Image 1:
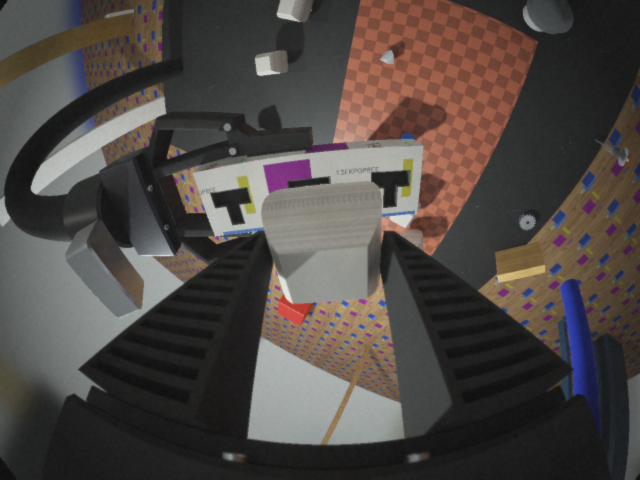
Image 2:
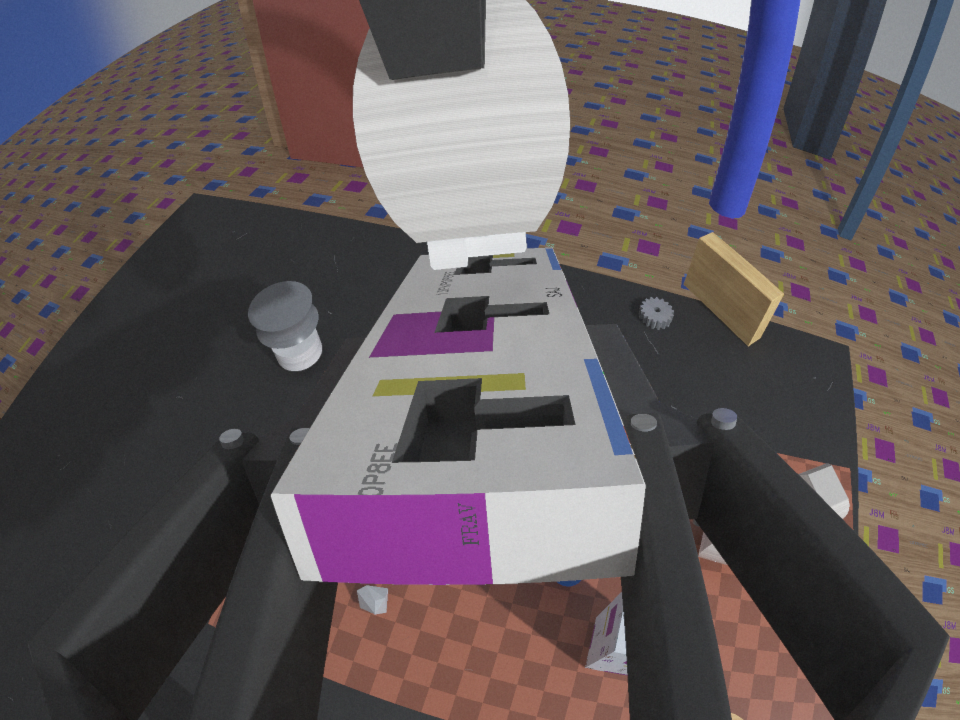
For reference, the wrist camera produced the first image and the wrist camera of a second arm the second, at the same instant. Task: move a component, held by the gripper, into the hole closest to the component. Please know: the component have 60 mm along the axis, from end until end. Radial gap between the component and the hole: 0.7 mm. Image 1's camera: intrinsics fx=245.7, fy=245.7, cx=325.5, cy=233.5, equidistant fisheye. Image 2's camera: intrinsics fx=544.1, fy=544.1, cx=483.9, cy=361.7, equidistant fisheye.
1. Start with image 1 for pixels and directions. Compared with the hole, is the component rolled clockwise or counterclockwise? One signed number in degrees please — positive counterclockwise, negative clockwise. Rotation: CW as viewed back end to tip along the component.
1
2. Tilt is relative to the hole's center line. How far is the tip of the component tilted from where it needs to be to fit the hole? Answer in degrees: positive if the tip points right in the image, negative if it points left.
+4°
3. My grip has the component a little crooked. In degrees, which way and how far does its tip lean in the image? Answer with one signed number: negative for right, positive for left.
-4°
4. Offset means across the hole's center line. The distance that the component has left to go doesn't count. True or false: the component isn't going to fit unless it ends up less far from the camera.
False
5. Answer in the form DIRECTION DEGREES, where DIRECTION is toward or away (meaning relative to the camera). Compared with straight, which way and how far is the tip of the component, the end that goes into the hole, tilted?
away 2
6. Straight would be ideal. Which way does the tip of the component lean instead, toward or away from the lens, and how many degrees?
Away from the lens, 2°
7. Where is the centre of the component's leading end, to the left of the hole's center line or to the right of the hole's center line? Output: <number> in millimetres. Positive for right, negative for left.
8.4
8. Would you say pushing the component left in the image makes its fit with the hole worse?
No
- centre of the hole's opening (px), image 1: [311, 197]
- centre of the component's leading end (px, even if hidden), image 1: [326, 201]
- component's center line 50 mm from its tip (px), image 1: [326, 260]
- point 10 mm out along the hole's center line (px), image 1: [311, 205]
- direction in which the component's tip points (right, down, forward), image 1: [0.00, -0.56, 0.83]
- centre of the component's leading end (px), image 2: [480, 252]
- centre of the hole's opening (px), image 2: [494, 310]
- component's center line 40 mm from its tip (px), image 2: [462, 87]
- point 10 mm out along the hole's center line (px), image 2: [491, 269]
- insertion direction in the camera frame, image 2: [0.07, 0.91, 0.40]
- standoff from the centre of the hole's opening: 12.4 mm
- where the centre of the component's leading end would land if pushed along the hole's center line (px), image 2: [484, 300]
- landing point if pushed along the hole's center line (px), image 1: [324, 192]
